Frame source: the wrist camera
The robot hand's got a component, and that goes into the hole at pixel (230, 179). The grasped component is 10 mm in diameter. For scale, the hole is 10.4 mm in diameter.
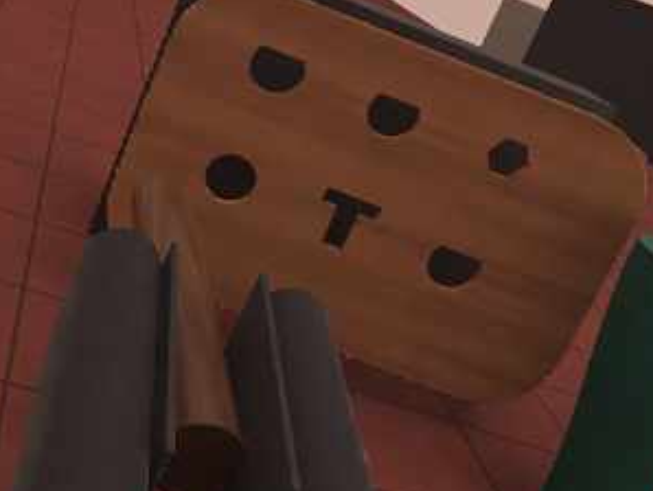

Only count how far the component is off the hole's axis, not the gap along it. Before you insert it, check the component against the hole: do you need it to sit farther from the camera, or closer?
Farther

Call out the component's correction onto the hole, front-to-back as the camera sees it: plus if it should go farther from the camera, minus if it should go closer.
+5.0 mm

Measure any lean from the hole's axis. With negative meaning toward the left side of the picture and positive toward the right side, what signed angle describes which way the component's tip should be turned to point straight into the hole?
+7°

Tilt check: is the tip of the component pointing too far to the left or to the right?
left

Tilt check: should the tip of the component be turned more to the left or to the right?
right

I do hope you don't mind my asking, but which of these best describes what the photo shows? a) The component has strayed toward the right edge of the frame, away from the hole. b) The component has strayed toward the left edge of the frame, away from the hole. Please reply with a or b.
b

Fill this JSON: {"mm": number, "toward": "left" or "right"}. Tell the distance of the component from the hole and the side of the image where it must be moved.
{"mm": 12.4, "toward": "right"}

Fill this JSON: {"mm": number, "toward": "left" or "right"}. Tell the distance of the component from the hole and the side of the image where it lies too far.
{"mm": 12.4, "toward": "left"}

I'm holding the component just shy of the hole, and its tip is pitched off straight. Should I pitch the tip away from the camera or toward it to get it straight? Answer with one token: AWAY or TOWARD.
AWAY

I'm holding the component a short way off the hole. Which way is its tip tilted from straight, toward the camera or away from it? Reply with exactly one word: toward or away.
toward

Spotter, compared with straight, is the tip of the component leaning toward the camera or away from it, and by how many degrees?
Toward the camera, 4°
